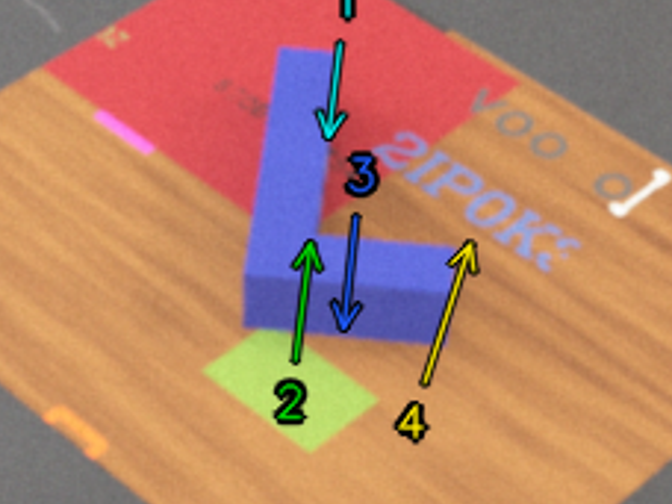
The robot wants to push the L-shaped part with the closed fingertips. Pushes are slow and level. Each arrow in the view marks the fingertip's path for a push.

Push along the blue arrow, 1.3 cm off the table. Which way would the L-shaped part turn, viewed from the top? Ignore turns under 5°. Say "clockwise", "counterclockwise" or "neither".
clockwise

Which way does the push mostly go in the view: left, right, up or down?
down

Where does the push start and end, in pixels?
From (356, 216) to (343, 328)
